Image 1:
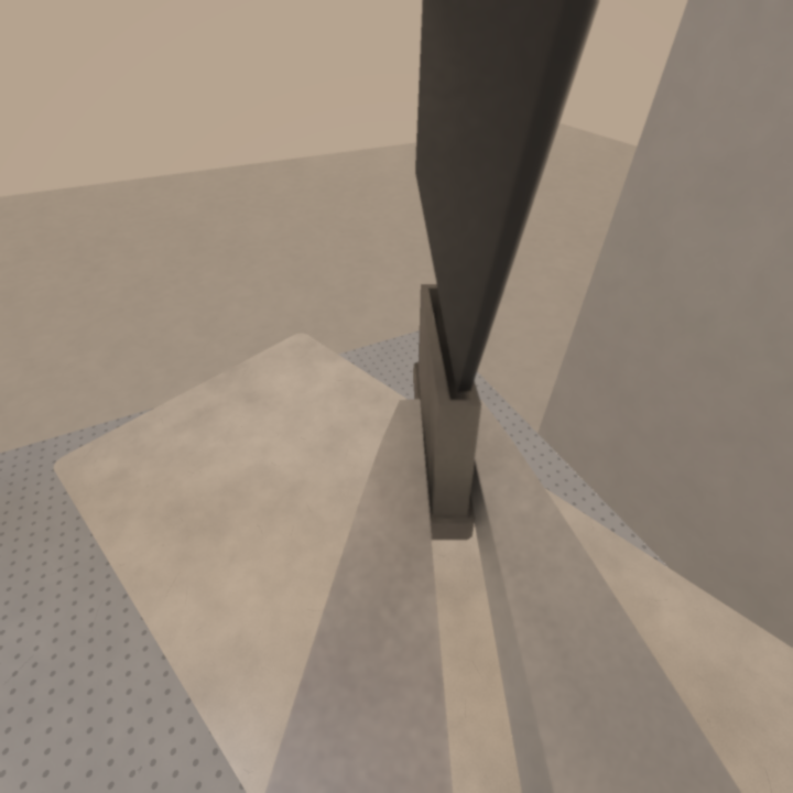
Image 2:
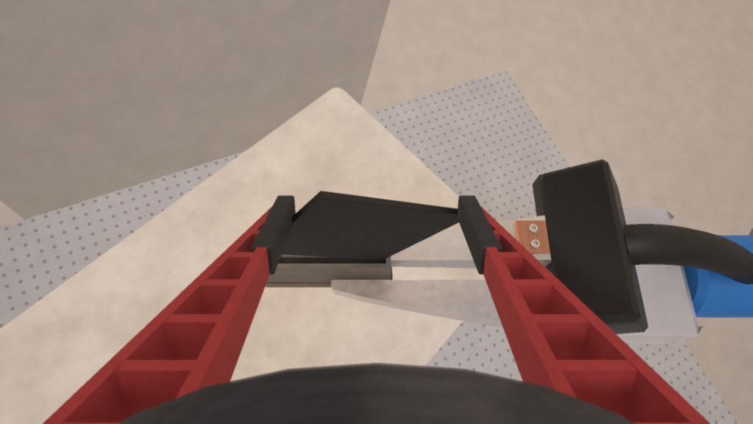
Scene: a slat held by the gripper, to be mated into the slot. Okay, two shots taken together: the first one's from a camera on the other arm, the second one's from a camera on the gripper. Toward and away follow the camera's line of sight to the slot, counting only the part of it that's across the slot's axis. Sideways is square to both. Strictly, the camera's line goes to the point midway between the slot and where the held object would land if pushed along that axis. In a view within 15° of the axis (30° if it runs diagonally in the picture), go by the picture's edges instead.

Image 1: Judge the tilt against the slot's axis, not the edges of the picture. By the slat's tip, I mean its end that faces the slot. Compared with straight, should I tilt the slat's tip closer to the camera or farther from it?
Closer to the camera.
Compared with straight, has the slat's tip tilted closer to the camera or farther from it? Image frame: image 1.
Farther from the camera.
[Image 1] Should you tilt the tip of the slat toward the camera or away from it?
toward
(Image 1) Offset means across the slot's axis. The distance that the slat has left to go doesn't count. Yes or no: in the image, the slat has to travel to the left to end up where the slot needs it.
No
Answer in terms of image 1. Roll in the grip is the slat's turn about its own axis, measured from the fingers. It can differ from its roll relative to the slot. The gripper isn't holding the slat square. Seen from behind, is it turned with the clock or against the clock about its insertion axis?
It's turned against the clock.
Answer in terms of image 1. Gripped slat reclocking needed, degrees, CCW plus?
-6°
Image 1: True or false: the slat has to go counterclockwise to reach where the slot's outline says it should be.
False.
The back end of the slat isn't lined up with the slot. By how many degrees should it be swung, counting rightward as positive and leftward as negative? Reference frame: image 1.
-3°
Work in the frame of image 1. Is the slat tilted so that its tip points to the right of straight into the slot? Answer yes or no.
no
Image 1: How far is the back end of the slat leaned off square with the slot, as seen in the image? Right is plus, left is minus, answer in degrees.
3°
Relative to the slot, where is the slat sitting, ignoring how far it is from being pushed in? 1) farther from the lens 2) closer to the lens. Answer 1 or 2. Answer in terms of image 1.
2
